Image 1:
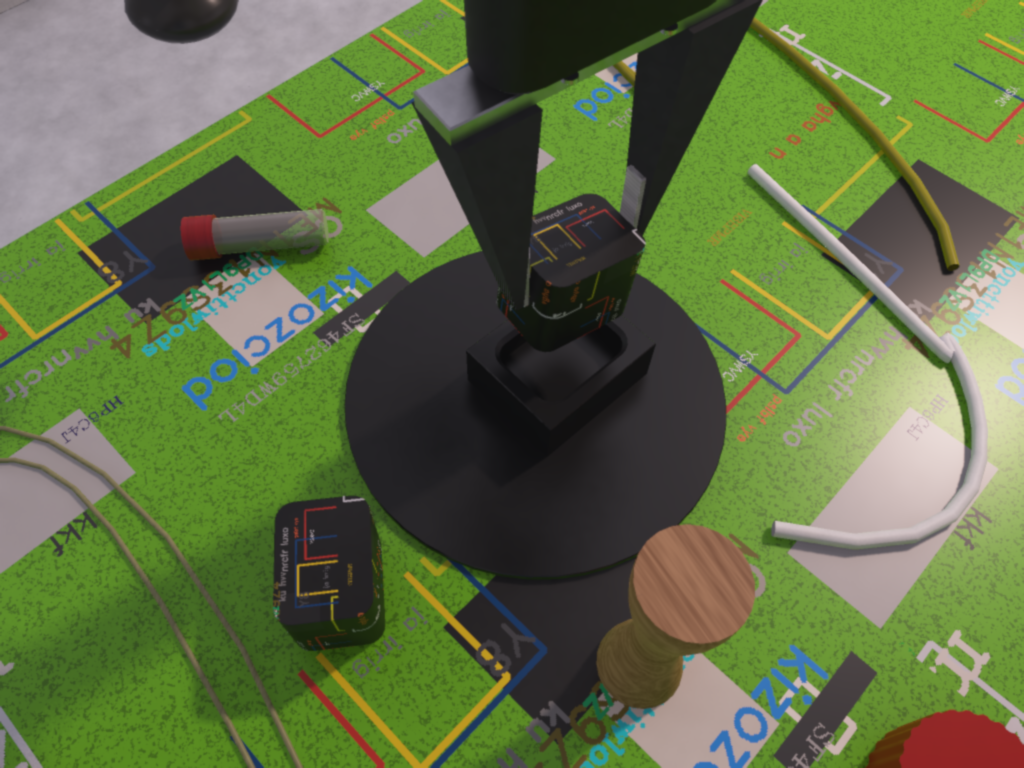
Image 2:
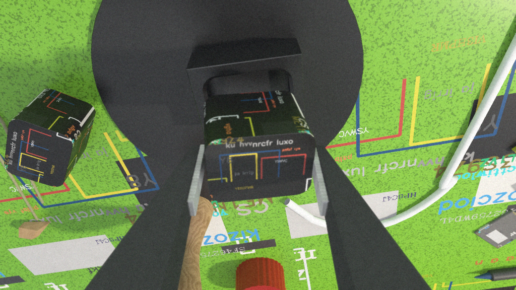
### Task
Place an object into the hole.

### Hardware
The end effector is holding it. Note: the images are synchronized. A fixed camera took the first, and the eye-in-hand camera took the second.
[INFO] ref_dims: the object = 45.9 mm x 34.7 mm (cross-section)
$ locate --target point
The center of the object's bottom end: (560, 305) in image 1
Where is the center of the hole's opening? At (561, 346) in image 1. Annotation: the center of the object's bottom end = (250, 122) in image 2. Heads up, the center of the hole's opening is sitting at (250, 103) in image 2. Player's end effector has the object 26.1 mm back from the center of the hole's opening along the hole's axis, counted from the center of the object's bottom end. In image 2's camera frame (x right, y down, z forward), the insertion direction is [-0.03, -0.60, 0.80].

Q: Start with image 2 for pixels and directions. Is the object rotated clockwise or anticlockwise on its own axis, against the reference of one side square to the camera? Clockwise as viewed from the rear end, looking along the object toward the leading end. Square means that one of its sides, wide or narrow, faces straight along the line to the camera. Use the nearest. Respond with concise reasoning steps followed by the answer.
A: Across its leading end, its midline runs from (205, 126) to (293, 119)
Square to the camera, that would run from (207, 132) to (293, 112)
So it's rolled about 10° clockwise
Final answer: clockwise
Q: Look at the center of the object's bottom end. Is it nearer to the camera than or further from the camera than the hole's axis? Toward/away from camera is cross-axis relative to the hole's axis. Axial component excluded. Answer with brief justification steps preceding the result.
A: Image 2: leading end at (250, 122), hole at (250, 103)
Image 1: leading end at (560, 305), hole at (561, 346)
Let g be the gap along the axis, d the offset away from image 2's camera, and s the offset to the right in image 2
s ≈ -0.2 mm
In image 2 it looks 9.8 mm out along the axis: 0.49 g + 0.87 d = 9.8
In image 1 it looks 16.5 mm out along the axis: 0.56 g - 0.6 d + 0.57 s = 16.5
Solving: g = 26.0 mm, d = -3.4 mm
Final answer: nearer
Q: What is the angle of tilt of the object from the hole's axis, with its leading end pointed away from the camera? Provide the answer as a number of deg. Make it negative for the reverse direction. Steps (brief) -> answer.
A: If it were straight, the object would be seen about 33° from end-on
It's seen about 33° from end-on
Its rear end leans 33 - 33 = 0°
Final answer: 0
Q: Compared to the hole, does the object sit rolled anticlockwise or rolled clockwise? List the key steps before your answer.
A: Across its leading end, its midline runs from (205, 126) to (293, 119)
Matched to the hole, that would run from (206, 131) to (293, 114)
So it's rolled about 7° clockwise
Final answer: clockwise
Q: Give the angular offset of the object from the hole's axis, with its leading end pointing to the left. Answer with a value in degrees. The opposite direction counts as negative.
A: 6
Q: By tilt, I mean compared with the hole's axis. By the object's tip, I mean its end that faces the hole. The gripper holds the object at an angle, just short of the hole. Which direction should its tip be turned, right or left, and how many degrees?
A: Right, 6 degrees
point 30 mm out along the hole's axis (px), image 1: (567, 304)
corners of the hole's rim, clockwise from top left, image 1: (491, 350), (571, 291), (630, 342), (551, 406)
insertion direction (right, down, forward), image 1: [-0.02, 0.51, 0.86]
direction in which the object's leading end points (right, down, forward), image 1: [-0.11, 0.57, 0.82]
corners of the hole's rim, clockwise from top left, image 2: (203, 80), (288, 69), (292, 124), (216, 134)
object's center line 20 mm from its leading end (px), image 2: (255, 145)
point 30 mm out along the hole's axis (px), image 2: (250, 132)
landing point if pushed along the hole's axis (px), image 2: (249, 98)
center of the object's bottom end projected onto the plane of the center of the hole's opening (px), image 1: (556, 341)
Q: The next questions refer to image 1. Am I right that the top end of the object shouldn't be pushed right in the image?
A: Yes
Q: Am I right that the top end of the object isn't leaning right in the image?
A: No
